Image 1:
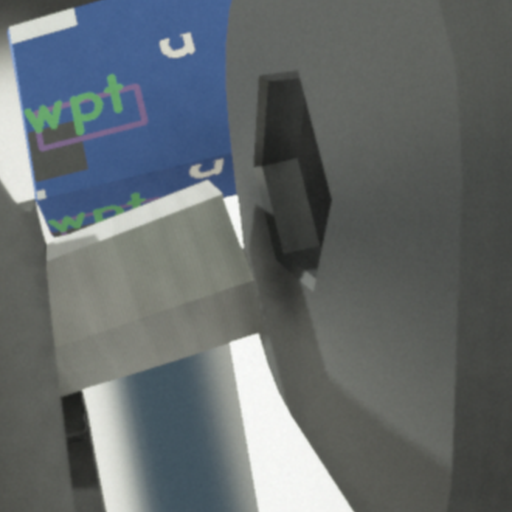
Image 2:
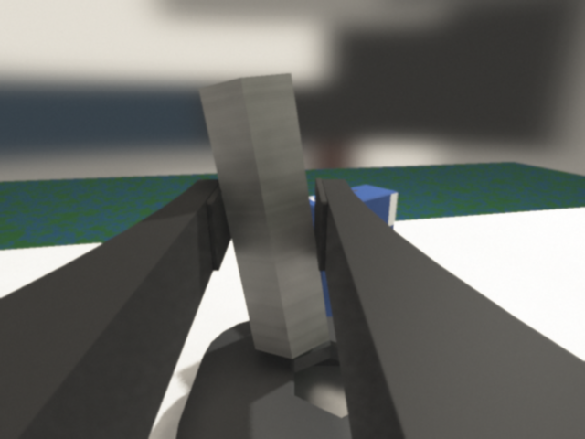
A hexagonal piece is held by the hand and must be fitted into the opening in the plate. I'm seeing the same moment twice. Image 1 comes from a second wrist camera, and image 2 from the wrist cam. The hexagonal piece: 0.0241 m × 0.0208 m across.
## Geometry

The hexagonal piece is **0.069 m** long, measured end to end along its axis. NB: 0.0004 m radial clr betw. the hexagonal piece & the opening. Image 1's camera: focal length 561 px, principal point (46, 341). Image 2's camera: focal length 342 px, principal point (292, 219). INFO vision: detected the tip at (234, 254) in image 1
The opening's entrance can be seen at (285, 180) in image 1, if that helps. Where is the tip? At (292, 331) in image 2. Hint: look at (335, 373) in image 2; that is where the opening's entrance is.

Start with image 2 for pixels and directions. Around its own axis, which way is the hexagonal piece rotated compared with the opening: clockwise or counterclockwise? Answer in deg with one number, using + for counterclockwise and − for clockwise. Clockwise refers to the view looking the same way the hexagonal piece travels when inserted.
0.3
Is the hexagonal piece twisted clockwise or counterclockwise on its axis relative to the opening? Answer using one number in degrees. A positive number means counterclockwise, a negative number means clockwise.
0.3
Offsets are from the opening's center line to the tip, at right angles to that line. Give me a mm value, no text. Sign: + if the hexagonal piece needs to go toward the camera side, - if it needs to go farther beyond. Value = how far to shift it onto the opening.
11
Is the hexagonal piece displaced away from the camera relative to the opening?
Yes
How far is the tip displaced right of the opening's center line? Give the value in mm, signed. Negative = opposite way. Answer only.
-12
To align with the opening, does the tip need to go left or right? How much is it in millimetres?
Right, 12 mm
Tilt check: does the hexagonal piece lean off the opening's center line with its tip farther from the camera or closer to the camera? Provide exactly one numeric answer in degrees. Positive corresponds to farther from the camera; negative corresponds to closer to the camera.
-1.9
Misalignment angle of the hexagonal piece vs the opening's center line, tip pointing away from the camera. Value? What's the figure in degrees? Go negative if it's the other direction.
-1.9
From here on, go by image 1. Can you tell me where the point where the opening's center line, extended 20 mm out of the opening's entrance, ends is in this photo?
(116, 219)
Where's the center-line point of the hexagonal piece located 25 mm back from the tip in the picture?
(75, 311)
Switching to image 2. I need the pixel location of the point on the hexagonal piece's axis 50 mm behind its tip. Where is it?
(262, 161)
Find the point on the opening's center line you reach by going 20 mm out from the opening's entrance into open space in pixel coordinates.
(338, 308)
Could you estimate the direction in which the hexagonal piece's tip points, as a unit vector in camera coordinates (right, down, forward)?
[0.15, 0.95, 0.28]
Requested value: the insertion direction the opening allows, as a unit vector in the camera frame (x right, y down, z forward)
[0.00, 0.95, 0.32]
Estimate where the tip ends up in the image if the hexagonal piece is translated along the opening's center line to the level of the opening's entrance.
(292, 343)
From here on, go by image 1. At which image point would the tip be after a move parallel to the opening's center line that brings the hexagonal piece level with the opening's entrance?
(263, 248)
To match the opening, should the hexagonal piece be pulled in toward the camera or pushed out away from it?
Pulled in
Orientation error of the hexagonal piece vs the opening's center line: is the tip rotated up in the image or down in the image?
Up
